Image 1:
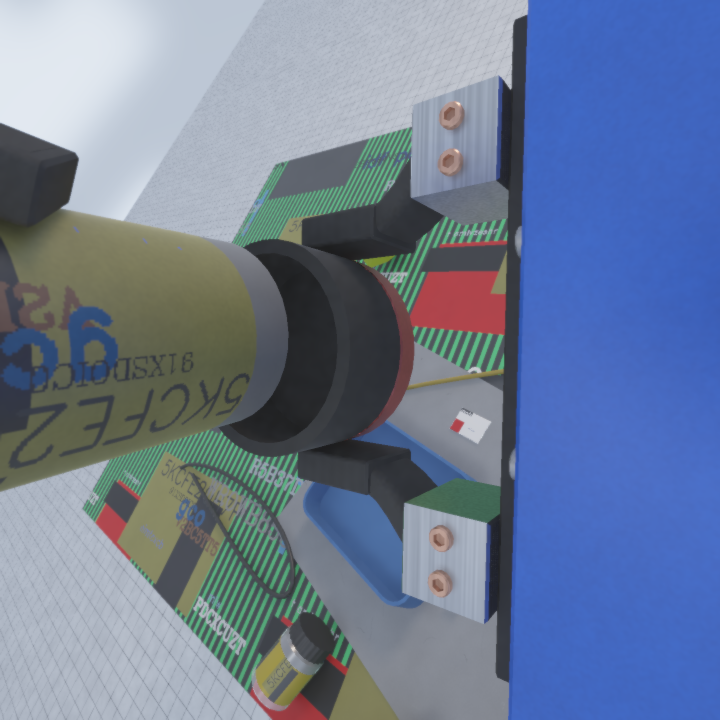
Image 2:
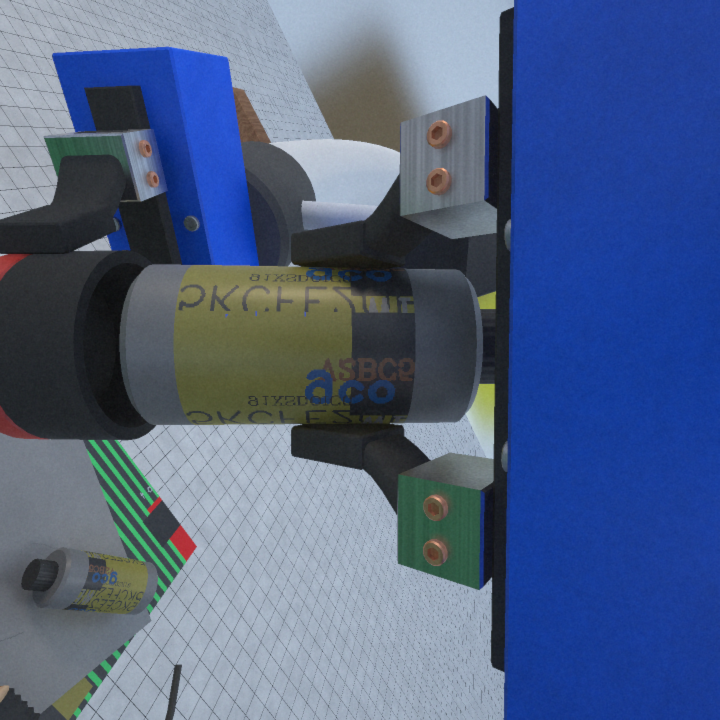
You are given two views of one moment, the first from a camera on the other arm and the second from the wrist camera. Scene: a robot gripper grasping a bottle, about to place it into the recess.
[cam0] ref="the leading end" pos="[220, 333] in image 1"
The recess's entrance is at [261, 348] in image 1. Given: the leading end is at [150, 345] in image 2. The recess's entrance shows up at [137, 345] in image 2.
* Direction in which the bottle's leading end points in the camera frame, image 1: [0.45, -0.09, 0.89]
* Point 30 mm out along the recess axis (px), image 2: [256, 345]
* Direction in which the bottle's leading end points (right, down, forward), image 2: [-1.00, 0.00, -0.08]
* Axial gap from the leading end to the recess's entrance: 6.6 mm
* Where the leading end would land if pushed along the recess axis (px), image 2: [123, 345]
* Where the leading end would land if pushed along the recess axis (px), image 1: [245, 334]
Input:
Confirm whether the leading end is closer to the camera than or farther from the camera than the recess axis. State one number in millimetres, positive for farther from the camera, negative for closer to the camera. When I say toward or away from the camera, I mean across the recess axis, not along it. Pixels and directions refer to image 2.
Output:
-6.0
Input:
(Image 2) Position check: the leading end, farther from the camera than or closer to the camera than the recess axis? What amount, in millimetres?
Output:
6.0 mm closer
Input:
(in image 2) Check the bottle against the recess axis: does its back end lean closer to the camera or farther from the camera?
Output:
Farther
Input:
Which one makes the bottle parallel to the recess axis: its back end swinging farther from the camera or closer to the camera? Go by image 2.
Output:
Closer
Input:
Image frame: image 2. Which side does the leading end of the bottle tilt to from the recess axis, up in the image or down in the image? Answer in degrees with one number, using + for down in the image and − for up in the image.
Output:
0
